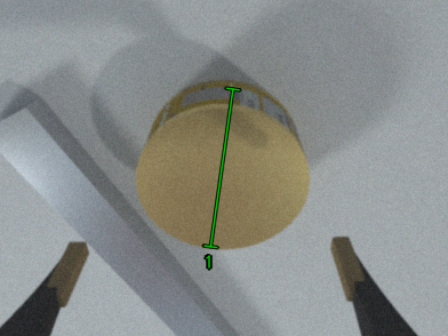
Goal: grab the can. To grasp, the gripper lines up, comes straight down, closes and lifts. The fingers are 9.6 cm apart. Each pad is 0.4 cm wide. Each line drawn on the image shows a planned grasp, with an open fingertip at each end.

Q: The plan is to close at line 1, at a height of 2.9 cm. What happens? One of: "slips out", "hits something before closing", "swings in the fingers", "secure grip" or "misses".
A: secure grip
